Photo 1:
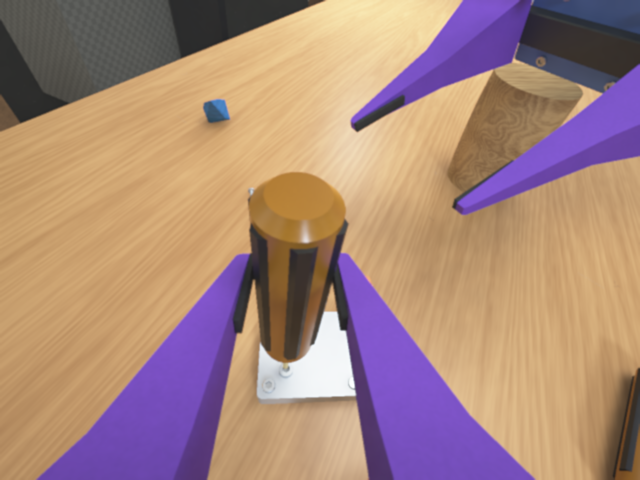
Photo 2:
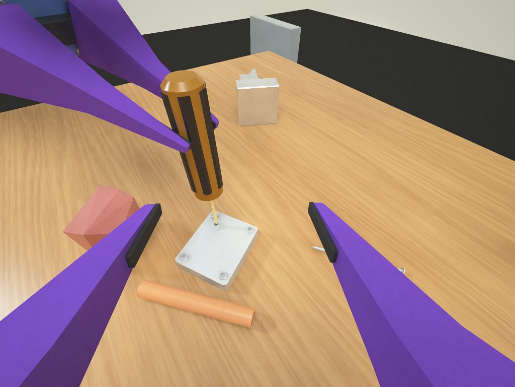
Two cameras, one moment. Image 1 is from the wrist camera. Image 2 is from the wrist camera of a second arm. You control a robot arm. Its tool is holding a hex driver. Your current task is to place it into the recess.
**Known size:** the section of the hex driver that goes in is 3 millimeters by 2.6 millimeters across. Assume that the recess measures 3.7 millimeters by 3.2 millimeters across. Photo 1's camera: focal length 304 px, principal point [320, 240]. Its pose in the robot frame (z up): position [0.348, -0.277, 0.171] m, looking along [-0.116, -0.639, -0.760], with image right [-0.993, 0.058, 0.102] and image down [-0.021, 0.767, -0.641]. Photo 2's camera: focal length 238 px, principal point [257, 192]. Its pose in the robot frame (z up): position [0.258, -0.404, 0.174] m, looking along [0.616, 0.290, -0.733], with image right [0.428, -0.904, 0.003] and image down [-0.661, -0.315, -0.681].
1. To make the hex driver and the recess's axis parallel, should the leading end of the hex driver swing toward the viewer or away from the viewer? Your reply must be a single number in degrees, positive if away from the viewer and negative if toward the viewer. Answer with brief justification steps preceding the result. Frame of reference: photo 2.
Leading end at [216, 222]
50 mm back along its center line: [205, 177]
If it were straight, that would be at [207, 177]
The difference has a component of 0.3 px away from the viewer
At about 1.03 px/mm, that's 0.3 / 1.03 = 0.3 mm
Its top leans asin(0.3 / 50) = 0° that way
=> 0

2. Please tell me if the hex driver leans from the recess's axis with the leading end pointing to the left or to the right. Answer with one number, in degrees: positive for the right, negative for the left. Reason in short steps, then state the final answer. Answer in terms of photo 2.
Leading end at [216, 222]
50 mm back along its center line: [205, 177]
If it were straight, that would be at [207, 177]
The difference has a component of 1.6 px to the left
At about 1.56 px/mm, that's 1.6 / 1.56 = 1.0 mm
Its top leans asin(1.0 / 50) = 1° that way, so its leading end points to the right
=> 1

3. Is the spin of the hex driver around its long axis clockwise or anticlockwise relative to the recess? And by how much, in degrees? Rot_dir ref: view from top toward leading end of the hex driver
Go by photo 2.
Unclear from this view: somewhere between 28° clockwise and 11° anticlockwise. I'd look again from closer, or from another side.
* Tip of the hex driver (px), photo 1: [285, 366]
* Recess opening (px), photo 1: [286, 368]
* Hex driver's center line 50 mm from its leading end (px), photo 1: [288, 324]
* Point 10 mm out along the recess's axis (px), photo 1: [286, 361]
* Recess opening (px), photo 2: [215, 223]
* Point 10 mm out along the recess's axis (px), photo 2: [214, 216]
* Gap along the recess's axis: 1.7 mm
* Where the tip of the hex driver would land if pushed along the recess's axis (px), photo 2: [216, 223]
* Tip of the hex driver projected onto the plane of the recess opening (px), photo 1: [285, 367]

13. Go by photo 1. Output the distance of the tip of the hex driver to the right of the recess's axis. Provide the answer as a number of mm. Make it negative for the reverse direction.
-0.4
